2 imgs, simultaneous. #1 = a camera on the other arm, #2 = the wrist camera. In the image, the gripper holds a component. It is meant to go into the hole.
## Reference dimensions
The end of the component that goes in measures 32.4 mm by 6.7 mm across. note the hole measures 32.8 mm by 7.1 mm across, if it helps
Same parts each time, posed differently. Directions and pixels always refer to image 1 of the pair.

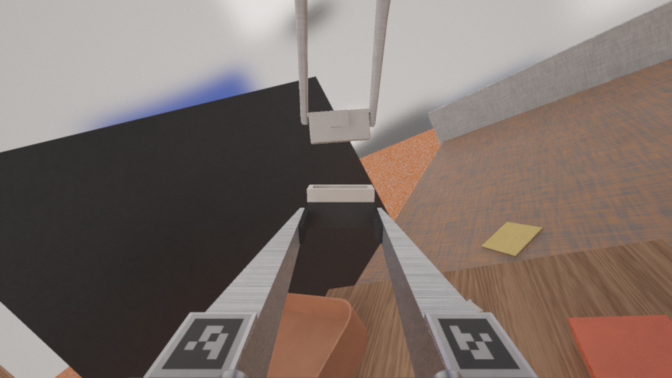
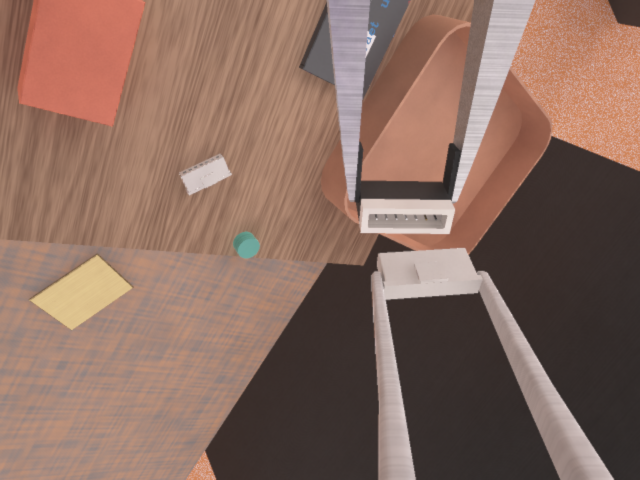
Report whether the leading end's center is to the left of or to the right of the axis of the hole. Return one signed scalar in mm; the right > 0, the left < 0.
0

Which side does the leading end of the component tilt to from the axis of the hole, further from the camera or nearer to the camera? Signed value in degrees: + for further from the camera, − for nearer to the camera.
-8
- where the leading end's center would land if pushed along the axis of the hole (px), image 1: [340, 187]

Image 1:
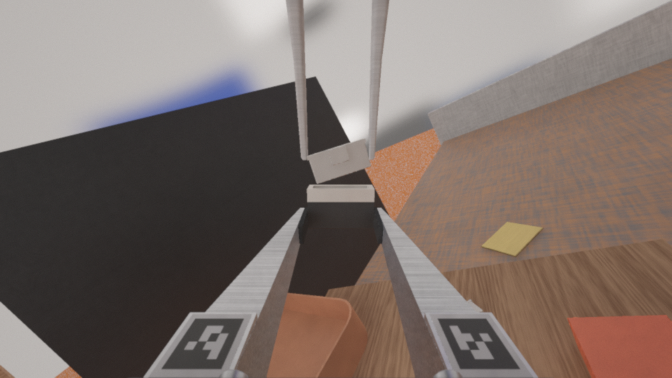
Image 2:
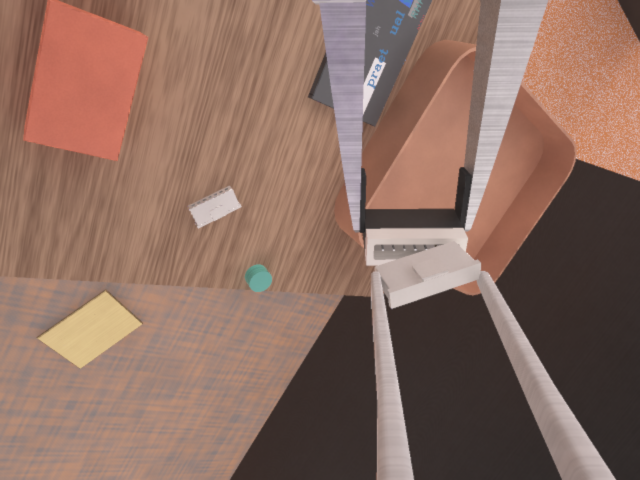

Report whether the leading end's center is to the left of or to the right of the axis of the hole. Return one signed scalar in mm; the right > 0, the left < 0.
2

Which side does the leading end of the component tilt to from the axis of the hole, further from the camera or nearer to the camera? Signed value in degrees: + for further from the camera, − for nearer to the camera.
0
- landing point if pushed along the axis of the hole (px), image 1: [343, 187]

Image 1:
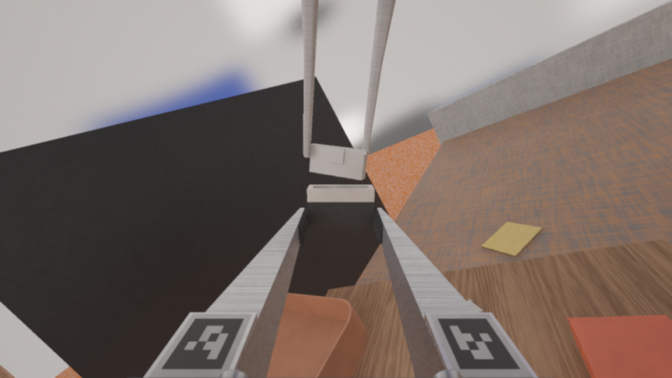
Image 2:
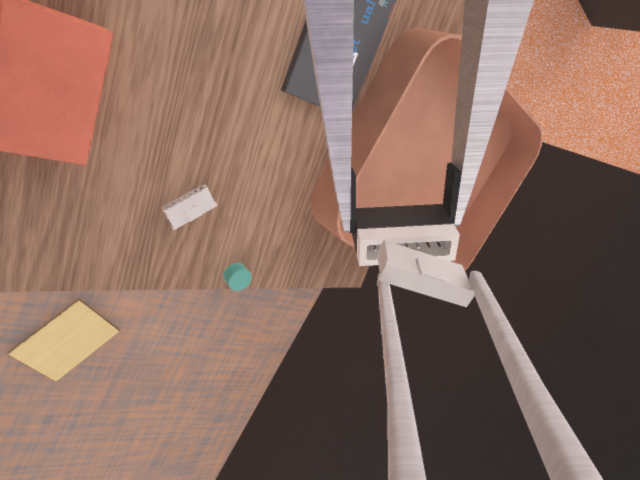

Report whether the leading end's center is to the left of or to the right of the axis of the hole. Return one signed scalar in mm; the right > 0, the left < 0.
-2

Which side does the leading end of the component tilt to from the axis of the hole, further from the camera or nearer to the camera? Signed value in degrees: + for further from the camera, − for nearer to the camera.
2
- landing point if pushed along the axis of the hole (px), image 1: [336, 187]

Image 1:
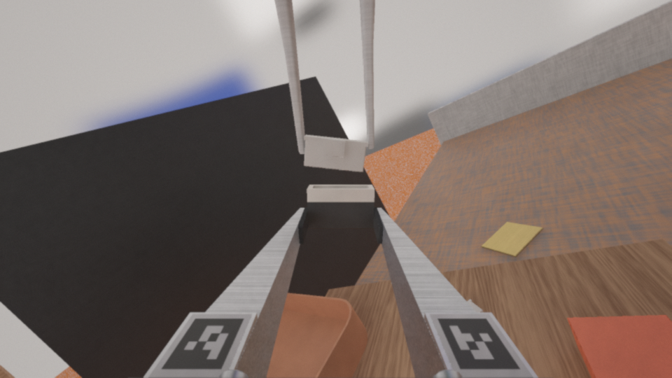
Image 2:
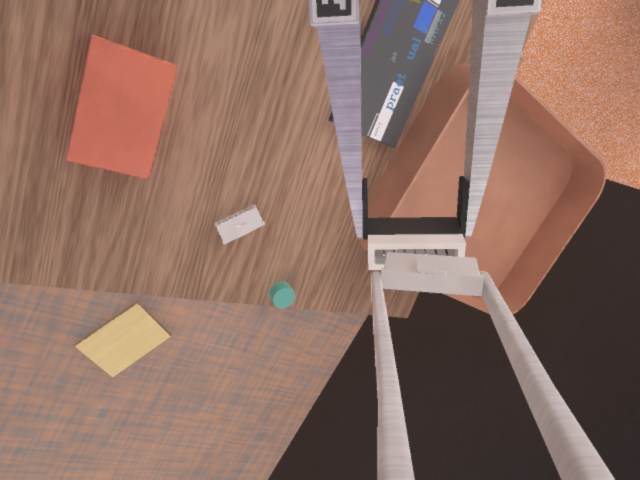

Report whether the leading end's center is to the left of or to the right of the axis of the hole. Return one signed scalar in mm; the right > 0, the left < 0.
-4

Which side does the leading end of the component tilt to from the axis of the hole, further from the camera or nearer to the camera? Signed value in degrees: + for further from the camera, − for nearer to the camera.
6
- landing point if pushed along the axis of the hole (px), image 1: [333, 188]

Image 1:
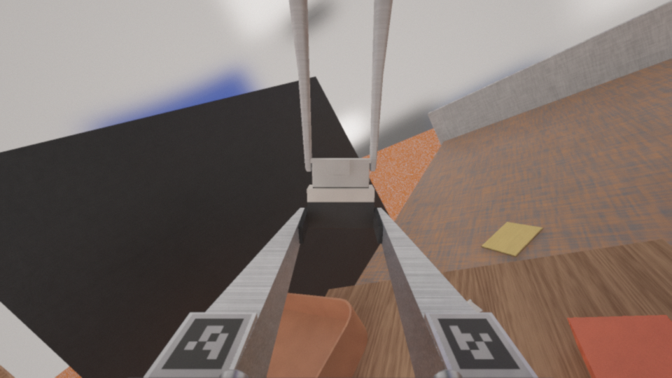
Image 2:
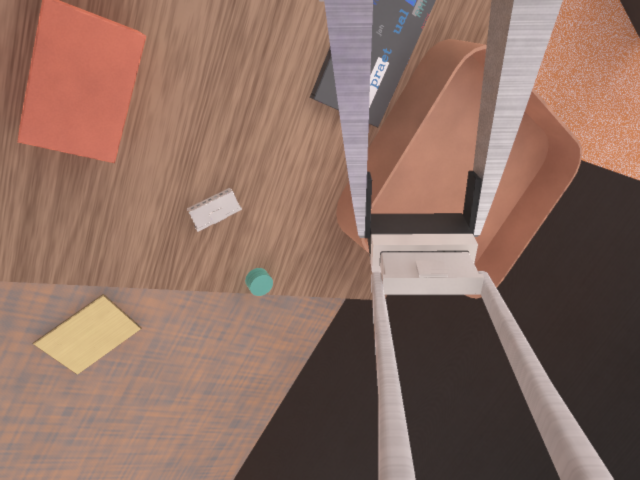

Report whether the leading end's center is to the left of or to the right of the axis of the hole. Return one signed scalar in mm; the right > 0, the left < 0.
0

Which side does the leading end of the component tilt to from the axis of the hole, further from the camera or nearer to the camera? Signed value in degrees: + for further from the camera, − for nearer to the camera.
0
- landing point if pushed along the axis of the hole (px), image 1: [340, 186]
